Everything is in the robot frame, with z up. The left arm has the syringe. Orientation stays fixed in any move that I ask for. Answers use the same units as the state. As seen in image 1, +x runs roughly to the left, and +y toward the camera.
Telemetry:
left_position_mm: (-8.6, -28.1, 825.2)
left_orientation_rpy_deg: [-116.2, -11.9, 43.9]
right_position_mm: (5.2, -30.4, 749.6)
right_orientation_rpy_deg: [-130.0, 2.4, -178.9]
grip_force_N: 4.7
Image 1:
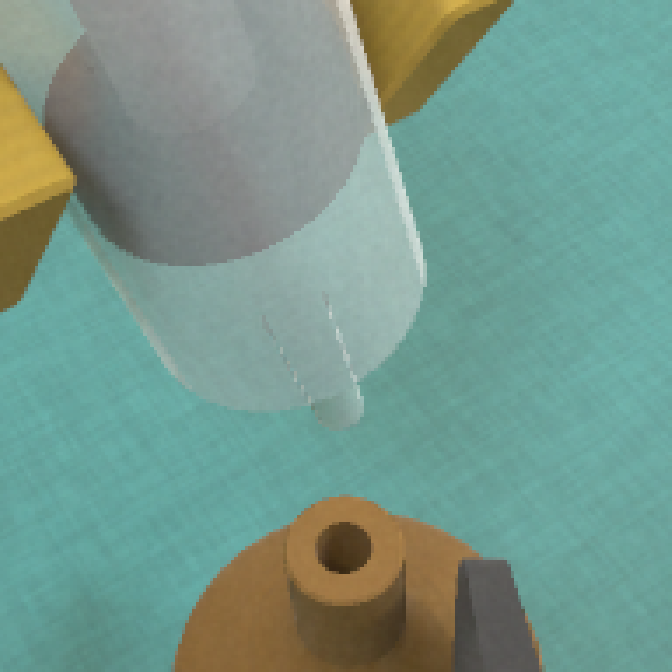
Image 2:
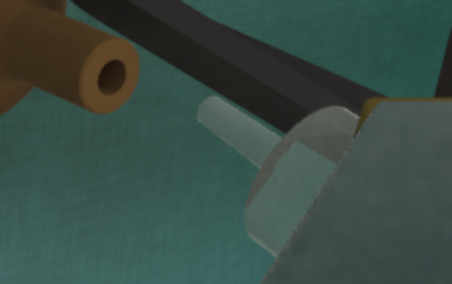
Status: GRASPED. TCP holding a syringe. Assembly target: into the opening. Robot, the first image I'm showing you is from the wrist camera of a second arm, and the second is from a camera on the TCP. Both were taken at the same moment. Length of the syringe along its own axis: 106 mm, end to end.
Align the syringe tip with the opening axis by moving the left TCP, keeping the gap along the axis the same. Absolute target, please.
(-8.1, -24.7, 825.2)

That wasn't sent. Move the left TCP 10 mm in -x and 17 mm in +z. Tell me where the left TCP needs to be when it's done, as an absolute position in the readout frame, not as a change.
(-18.6, -28.1, 842.2)
